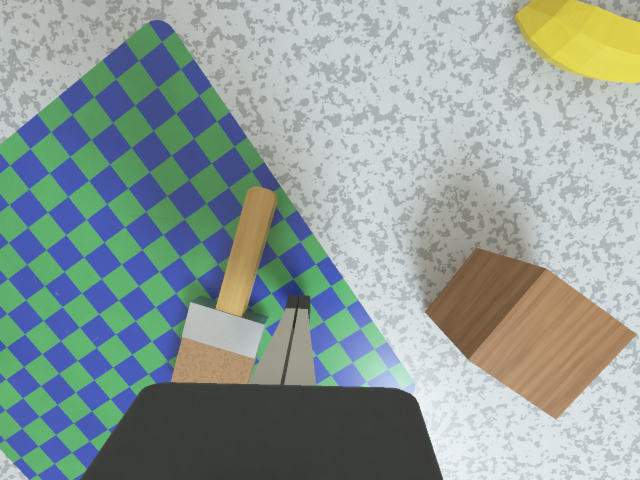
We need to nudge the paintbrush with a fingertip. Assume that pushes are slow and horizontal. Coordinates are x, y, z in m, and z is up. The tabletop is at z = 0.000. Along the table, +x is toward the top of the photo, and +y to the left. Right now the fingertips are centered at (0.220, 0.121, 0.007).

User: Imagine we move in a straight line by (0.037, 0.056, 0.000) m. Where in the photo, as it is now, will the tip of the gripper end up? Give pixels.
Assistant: (215, 250)

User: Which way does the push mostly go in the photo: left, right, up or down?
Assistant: left

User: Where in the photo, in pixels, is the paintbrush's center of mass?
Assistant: (228, 319)

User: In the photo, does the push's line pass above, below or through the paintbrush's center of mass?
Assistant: Above it

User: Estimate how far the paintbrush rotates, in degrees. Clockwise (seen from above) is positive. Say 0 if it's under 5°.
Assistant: -25
